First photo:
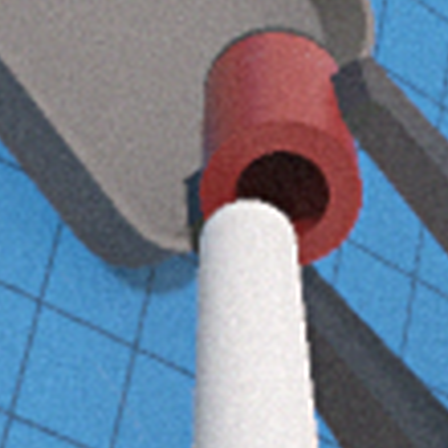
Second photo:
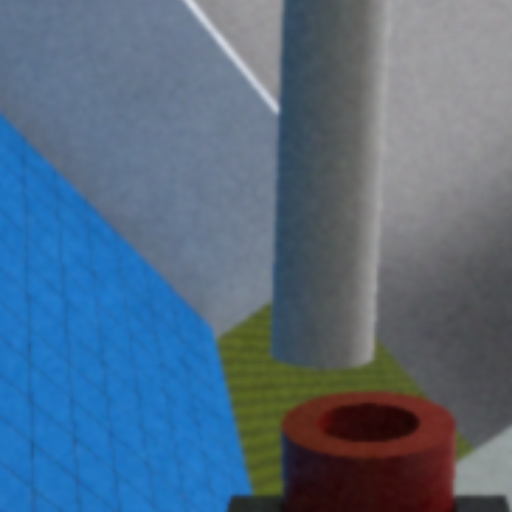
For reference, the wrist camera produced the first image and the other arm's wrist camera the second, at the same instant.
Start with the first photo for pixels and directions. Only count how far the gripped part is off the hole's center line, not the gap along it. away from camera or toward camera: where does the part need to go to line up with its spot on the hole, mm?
toward camera, 2.3 mm

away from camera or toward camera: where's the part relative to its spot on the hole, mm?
away from camera, 2.3 mm

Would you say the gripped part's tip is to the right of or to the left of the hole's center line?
Left

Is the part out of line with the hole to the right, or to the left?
left

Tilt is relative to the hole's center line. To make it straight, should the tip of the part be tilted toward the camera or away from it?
The tip should be tilted 4° toward the camera.

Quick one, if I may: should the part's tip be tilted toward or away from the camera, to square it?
Toward
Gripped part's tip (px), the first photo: (247, 246)
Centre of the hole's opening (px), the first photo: (281, 195)
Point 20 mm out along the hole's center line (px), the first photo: (288, 285)
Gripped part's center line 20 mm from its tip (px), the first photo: (250, 329)
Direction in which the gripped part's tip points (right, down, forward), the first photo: [-0.06, -0.33, 0.94]
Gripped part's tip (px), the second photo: (321, 354)
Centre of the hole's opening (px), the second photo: (368, 422)
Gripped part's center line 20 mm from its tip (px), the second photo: (331, 137)
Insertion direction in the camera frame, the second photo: [0.00, 0.97, 0.25]
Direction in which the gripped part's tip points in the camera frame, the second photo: [-0.05, 0.98, 0.19]
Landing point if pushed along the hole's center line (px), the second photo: (322, 421)
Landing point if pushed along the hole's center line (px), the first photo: (247, 218)

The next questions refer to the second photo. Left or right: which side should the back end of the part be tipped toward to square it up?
Left

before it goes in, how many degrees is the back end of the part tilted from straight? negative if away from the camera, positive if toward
-3°
